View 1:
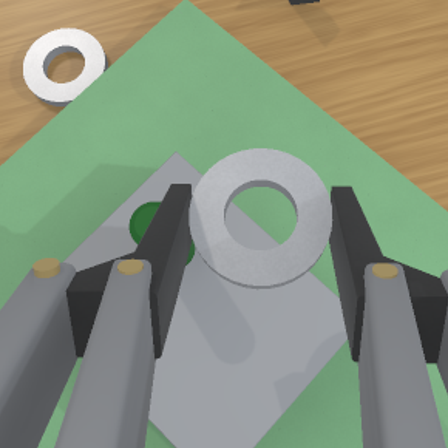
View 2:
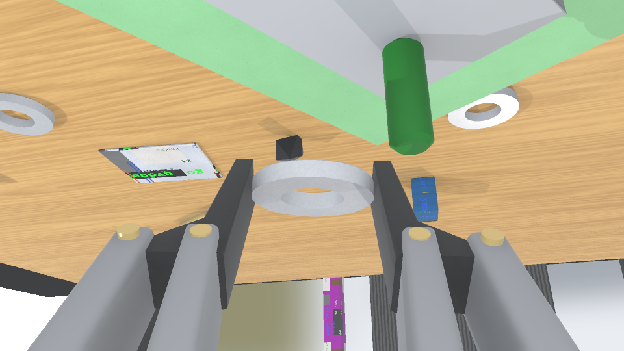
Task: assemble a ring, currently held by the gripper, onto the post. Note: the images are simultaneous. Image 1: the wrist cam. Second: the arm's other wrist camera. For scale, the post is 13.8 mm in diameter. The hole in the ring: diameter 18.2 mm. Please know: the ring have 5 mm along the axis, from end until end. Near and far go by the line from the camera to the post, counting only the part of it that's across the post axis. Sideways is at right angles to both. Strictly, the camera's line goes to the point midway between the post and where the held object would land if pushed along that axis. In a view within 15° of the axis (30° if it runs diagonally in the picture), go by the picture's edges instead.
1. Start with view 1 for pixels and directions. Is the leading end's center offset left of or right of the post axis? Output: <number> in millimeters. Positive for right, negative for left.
26
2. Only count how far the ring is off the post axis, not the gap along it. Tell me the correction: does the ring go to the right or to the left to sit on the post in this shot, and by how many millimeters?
To the left, 26 millimeters
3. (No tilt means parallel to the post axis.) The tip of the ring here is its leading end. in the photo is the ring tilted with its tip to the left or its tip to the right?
left
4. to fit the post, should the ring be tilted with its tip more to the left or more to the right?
right
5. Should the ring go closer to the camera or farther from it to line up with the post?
Farther
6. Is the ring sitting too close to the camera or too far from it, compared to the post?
Too close
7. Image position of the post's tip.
(152, 223)
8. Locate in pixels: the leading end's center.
(260, 220)
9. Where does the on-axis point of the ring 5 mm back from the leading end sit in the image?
(260, 214)
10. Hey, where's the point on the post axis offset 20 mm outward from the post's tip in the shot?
(134, 203)
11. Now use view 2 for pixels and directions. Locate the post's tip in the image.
(412, 148)
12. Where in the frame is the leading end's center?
(312, 182)
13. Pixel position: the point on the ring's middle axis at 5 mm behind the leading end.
(312, 199)
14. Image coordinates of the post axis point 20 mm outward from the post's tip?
(418, 209)
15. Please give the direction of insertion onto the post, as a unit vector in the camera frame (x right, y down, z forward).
[-0.01, -0.91, 0.40]
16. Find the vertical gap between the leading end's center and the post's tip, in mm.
12
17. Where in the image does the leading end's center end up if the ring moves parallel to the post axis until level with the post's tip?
(312, 145)
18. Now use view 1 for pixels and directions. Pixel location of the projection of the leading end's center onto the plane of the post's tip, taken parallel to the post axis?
(262, 231)
